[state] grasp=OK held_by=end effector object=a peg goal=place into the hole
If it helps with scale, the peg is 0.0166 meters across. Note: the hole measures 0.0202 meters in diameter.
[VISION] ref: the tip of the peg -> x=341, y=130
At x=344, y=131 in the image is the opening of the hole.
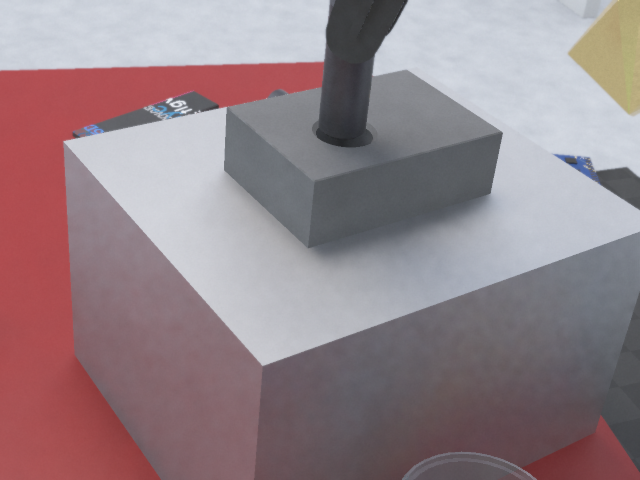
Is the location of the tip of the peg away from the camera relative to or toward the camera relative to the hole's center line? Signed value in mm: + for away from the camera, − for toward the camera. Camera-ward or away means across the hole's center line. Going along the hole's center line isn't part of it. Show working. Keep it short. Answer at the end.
Tip at x=341, y=130, hole at x=344, y=131
Gap along the axis ≈ 2.2 mm
Pushed straight in, it lands at x=340, y=136
Its miss has a component of 5.6 px toward the camera
Scale that way ≈ 1.33 px/mm
Offset = 5.6 / 1.33 = 4.2 mm
Answer: -4.2

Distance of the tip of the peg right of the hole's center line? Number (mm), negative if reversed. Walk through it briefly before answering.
Tip at x=341, y=130, hole at x=344, y=131
Gap along the axis ≈ 2.2 mm
Pushed straight in, it lands at x=340, y=136
Its miss has a component of 3.3 px left
Scale that way ≈ 2.85 px/mm
Offset = 3.3 / 2.85 = 1.2 mm
Answer: -1.2

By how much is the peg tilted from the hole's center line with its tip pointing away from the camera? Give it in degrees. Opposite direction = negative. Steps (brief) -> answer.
If it were straight, the peg would be seen about 62° from end-on
It's seen about 59° from end-on
Its rear end leans 62 - 59 = 3° toward the camera, so its tip points away from the camera
Answer: +3
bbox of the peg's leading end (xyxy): [323, 121, 359, 140]
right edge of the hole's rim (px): x=373, y=134
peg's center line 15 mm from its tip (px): x=345, y=93
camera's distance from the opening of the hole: 37.6 cm
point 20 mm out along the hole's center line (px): x=350, y=79
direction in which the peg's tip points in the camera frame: [-0.08, 0.79, 0.60]
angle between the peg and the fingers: 16°
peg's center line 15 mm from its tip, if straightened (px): x=345, y=91
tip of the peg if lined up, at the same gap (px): x=345, y=125
